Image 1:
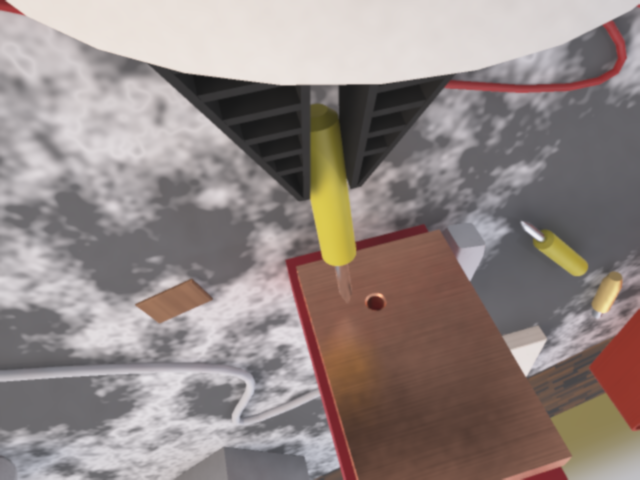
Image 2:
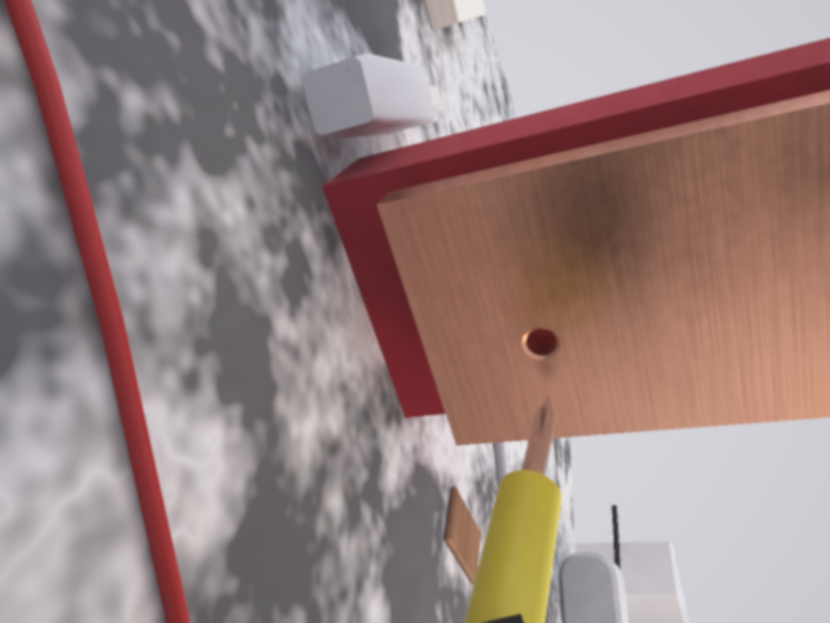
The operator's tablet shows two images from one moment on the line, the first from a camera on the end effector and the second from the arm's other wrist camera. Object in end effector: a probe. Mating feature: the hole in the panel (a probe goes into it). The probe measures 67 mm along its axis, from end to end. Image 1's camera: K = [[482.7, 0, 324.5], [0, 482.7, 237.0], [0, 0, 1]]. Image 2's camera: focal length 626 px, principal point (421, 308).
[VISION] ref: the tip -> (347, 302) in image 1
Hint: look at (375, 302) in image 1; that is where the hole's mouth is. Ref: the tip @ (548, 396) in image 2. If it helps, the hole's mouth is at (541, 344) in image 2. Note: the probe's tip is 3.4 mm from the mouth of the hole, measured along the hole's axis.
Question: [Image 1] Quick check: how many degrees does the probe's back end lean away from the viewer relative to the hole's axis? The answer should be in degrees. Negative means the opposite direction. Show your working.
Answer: Tip at (347, 302)
50 mm back along its center line: (325, 175)
If it were straight, that would be at (338, 181)
The difference has a component of 6.9 px away from the viewer
At about 2.95 px/mm, that's 6.9 / 2.95 = 2.3 mm
Its back end leans asin(2.3 / 50) = 3° that way, so its tip points toward the viewer
Final answer: 3

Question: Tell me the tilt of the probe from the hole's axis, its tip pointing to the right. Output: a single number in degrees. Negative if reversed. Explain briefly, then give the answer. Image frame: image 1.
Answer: Tip at (347, 302)
50 mm back along its center line: (325, 175)
If it were straight, that would be at (338, 181)
The difference has a component of 13.3 px to the left
At about 4.36 px/mm, that's 13.3 / 4.36 = 3.1 mm
Its back end leans asin(3.1 / 50) = 4° that way, so its tip points to the right
Final answer: 4

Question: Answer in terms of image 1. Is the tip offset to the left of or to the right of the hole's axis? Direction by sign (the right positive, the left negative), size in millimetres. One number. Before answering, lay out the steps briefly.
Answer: Tip at (347, 302), hole at (375, 302)
Gap along the axis ≈ 3.4 mm
Pushed straight in, it lands at (348, 309)
Its miss has a component of 27.8 px to the left
Scale that way ≈ 3.22 px/mm
Offset = 27.8 / 3.22 = 8.6 mm
Final answer: -8.6

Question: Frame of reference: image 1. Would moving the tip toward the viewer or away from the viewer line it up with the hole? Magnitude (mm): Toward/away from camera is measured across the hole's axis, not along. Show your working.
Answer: Image 1: tip at (347, 302), hole at (375, 302)
Image 2: tip at (548, 396), hole at (541, 344)
Let g be the gap along the axis, d the offset away from image 1's camera, and s the offset to the right in image 1
s ≈ -8.6 mm
In image 1 it looks -0.5 mm out along the axis: 0.55 g + 0.83 d + 0.04 s = -0.5
In image 2 it looks 2.8 mm across the axis (right is positive): -1.0 d - 0.05 s = 2.8
Solving: g = 3.3 mm, d = -2.4 mm
Final answer: 2.4 mm away
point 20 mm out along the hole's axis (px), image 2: (530, 411)
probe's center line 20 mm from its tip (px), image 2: (532, 478)
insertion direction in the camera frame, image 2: [0.24, -0.46, 0.86]
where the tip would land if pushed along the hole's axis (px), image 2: (550, 386)
